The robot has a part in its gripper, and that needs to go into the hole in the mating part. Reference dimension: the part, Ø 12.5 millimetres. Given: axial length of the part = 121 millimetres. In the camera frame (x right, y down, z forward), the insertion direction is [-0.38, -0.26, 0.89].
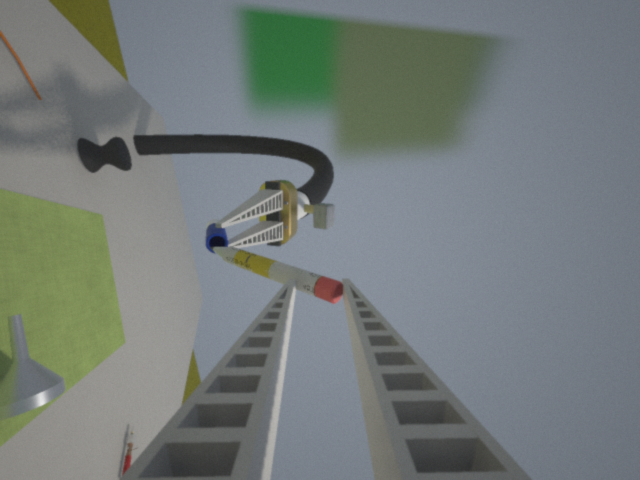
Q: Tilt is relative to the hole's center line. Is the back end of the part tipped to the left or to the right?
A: right
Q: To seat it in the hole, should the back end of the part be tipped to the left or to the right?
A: left
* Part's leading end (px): [210, 247]
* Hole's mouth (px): [217, 243]
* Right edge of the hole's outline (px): [225, 243]
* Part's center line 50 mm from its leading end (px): [251, 262]
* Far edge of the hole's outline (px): [217, 251]
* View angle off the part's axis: 34°
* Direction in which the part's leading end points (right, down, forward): [-0.81, -0.18, 0.56]
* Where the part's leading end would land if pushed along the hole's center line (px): [210, 243]
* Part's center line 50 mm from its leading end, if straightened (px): [211, 270]
